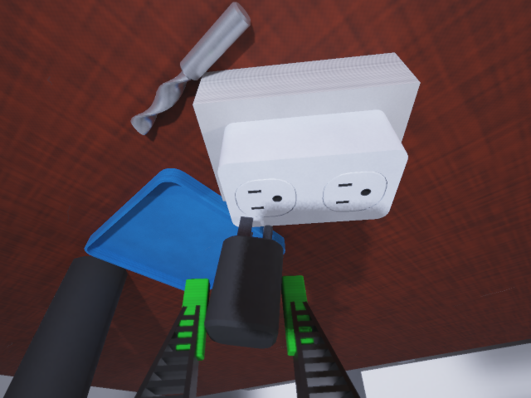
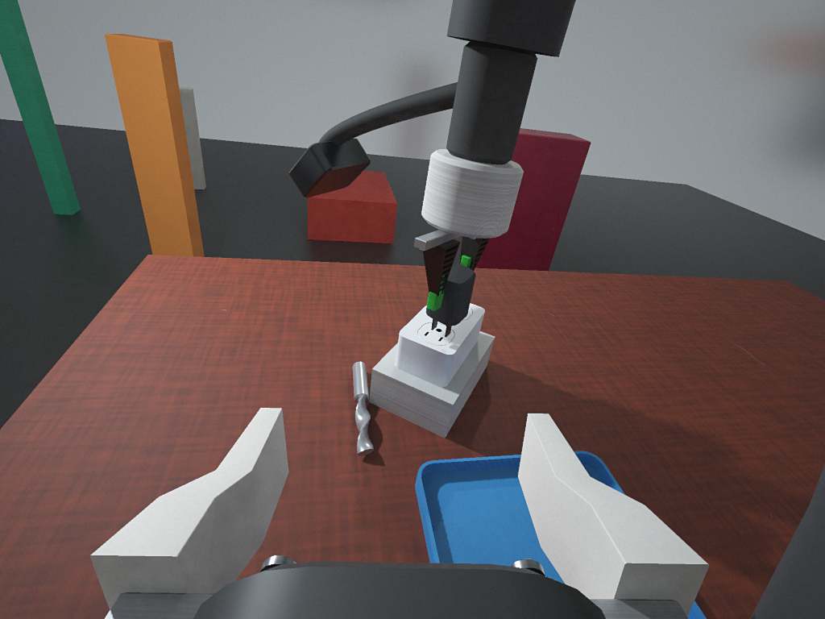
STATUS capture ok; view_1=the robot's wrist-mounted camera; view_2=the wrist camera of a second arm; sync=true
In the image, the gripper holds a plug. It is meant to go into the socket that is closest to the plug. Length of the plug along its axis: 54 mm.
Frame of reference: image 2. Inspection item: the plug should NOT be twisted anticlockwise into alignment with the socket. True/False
False
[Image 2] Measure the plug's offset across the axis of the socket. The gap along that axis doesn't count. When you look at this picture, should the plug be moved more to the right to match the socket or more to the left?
left
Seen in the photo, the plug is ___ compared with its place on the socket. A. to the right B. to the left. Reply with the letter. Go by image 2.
A
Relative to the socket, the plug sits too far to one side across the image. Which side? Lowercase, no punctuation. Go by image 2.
right
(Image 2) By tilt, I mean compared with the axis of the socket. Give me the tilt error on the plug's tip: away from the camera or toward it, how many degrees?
Away from the camera, 6°
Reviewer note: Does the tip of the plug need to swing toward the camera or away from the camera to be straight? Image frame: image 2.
The tip needs to swing 6° toward the camera.
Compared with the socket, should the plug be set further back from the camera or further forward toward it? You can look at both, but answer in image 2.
Further back
